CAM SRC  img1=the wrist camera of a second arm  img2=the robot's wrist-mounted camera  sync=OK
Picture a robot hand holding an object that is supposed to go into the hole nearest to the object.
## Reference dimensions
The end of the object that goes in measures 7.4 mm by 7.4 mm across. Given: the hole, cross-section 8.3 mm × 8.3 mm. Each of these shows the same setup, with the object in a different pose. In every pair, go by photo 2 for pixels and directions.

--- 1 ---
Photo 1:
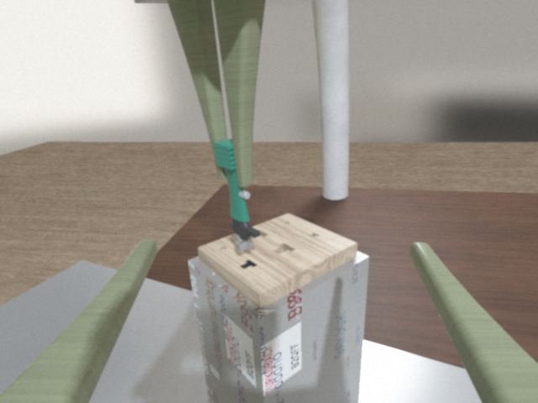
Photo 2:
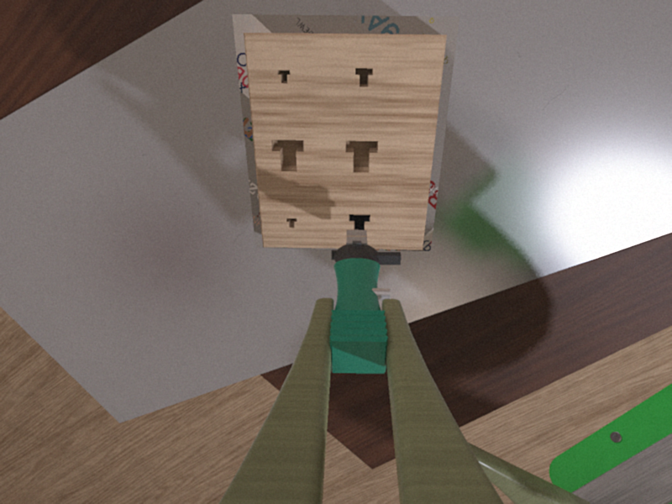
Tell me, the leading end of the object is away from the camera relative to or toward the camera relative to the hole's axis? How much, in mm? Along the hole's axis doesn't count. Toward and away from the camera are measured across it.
Away, 0.8 mm
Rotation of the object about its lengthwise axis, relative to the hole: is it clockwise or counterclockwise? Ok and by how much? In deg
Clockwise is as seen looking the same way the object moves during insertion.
Counterclockwise, 1°
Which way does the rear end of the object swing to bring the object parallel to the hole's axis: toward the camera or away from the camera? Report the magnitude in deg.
Toward, 3°
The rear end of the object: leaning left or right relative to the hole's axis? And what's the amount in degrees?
0°
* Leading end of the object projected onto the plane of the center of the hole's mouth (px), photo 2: (356, 226)
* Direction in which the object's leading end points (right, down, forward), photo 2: [0.02, -0.51, 0.86]
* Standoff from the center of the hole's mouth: 10.8 mm

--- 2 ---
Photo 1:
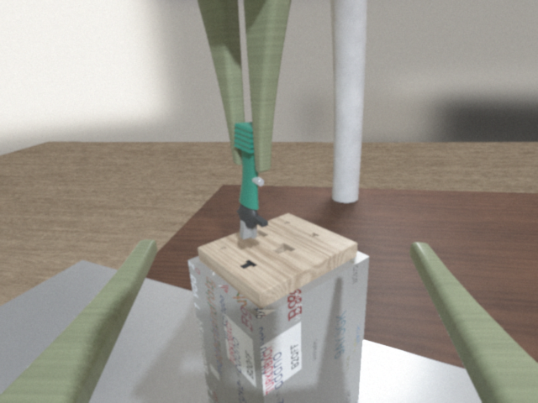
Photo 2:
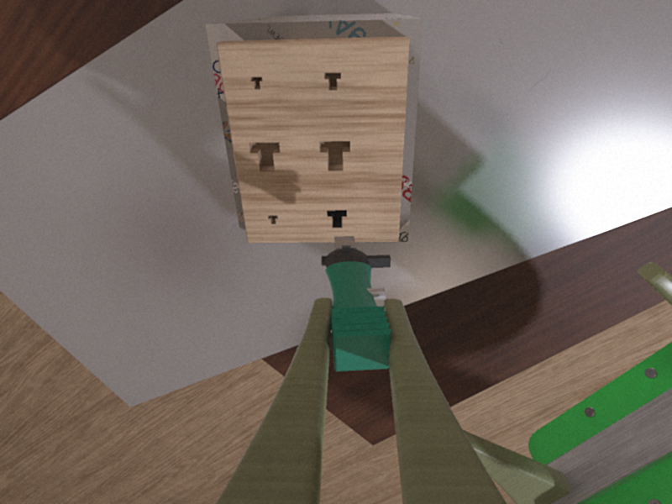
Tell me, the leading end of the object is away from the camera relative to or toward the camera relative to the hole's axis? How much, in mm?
Away, 0.7 mm
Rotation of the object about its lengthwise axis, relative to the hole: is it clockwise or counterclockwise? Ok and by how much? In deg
Clockwise, 1°
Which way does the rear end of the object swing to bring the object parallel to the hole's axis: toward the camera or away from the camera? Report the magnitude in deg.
Away, 4°
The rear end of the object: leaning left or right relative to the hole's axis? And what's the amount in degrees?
Right, 5°
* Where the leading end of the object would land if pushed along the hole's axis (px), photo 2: (344, 221)
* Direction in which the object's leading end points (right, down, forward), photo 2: [-0.07, -0.45, 0.89]
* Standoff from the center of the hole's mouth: 19.9 mm

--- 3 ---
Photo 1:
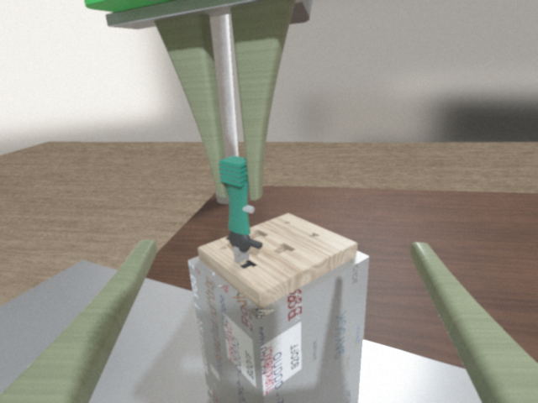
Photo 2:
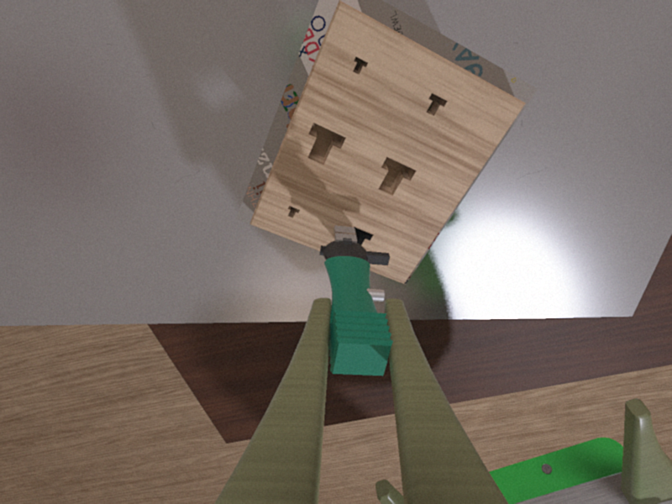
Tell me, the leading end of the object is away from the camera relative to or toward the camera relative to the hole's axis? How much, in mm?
Toward, 3.1 mm
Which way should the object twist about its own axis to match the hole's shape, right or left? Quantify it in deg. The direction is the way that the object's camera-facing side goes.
Right, 17°
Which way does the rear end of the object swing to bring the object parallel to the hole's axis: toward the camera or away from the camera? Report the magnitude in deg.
Toward, 2°
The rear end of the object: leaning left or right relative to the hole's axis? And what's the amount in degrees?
Right, 3°
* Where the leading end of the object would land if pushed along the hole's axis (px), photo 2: (342, 233)
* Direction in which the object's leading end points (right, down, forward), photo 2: [-0.07, -0.54, 0.84]
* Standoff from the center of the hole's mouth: 0.8 mm

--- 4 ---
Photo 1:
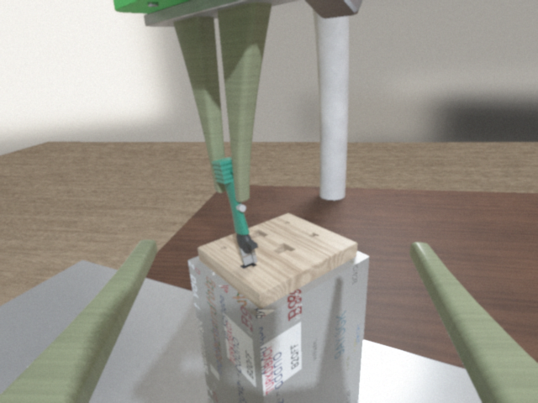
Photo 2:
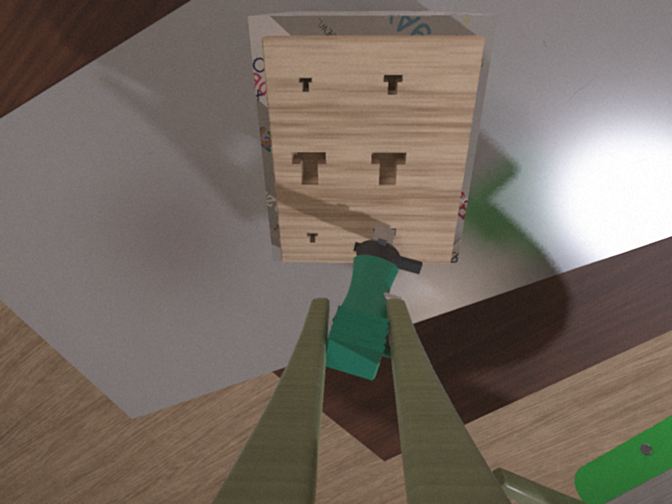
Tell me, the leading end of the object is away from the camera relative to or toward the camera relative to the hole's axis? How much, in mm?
Toward, 1.7 mm
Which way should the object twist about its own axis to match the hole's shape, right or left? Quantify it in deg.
Left, 11°
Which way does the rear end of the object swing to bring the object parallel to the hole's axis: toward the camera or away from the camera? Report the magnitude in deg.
Toward, 1°
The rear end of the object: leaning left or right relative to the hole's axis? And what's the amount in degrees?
Left, 11°
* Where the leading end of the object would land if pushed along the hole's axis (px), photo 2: (383, 234)
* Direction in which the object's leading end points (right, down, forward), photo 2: [0.21, -0.54, 0.82]
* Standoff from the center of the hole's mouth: 0.7 mm
